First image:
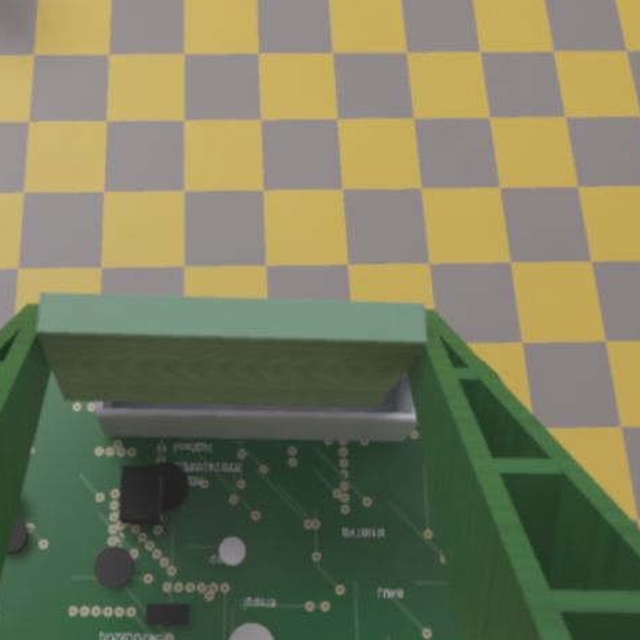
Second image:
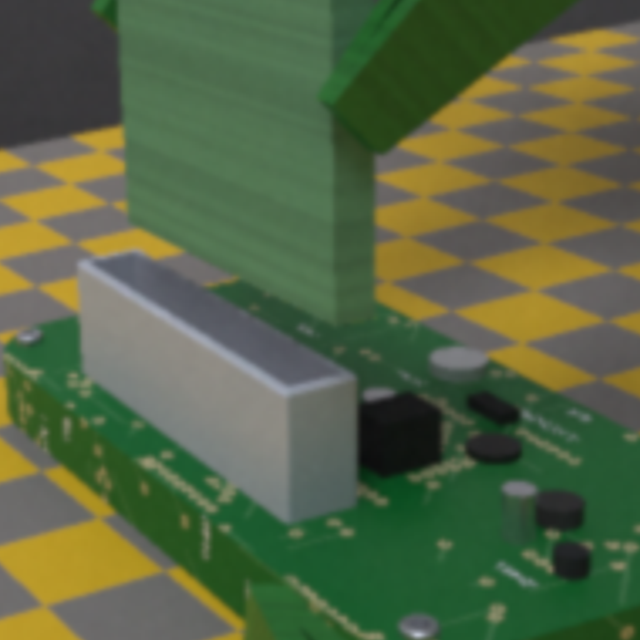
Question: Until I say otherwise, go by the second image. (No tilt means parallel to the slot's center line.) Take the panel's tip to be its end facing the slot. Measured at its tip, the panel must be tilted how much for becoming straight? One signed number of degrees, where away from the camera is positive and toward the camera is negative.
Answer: +2°
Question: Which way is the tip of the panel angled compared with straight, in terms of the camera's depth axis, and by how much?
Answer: Toward the camera, 2°
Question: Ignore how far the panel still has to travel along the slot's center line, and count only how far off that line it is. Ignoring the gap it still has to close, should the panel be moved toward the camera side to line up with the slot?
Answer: No
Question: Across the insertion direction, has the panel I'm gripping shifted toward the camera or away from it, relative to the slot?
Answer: It has shifted toward the camera.
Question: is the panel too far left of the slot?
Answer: no
